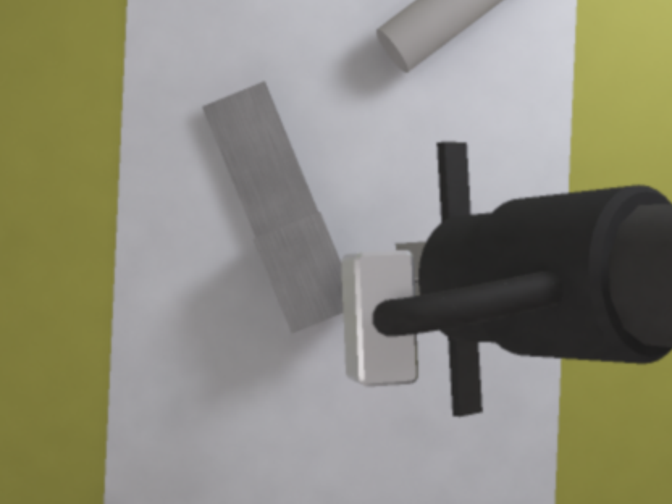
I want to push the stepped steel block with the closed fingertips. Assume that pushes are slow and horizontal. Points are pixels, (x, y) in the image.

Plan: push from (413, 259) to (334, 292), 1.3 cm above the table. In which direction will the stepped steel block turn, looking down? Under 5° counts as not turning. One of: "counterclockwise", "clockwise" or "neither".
clockwise
